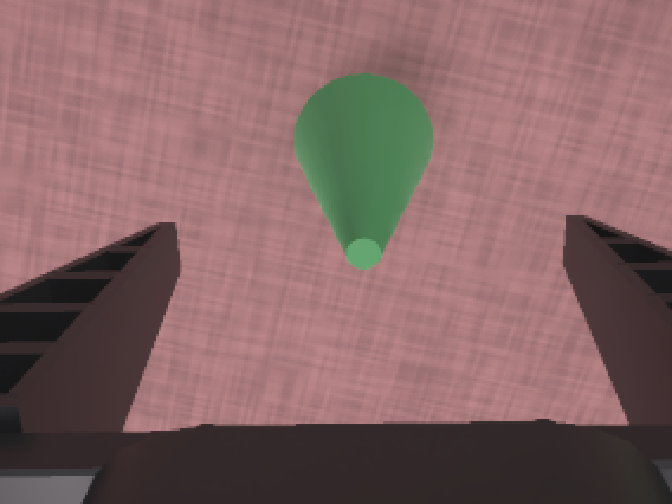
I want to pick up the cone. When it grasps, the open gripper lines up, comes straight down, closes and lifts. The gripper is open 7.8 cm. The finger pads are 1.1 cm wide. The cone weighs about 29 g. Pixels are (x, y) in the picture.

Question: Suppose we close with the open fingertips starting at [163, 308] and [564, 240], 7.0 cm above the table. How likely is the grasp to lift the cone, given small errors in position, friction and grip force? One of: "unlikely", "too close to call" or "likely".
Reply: unlikely
